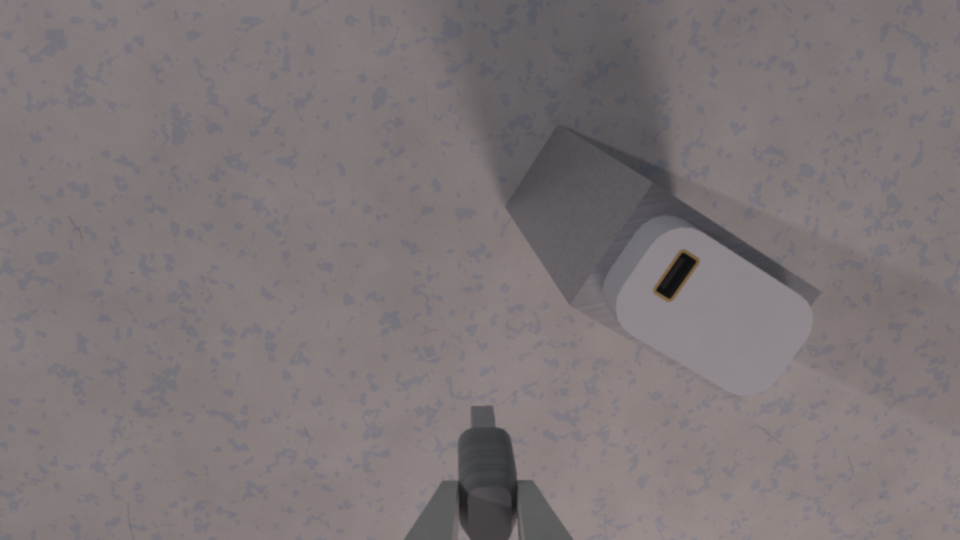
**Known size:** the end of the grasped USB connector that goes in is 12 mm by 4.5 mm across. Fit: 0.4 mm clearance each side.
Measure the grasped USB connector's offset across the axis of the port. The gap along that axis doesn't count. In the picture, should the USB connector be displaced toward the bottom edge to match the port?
No

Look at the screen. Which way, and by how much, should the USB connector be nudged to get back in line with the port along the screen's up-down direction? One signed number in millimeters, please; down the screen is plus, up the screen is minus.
-12.1 mm

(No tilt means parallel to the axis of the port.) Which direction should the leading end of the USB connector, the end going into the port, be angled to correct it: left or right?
left

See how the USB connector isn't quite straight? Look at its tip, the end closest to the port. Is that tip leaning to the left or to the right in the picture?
Right

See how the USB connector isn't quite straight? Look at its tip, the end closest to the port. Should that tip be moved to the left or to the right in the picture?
Left

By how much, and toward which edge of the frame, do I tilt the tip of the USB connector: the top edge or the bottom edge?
3° toward the top edge

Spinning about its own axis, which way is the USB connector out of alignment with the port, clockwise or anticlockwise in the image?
It's out anticlockwise.

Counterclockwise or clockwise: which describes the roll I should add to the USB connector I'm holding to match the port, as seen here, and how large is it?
Clockwise, 33°.

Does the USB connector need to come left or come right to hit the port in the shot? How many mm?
Right, 59.3 mm

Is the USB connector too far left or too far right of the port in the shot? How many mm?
Left, 59.3 mm

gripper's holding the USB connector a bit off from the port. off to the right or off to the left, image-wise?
to the left
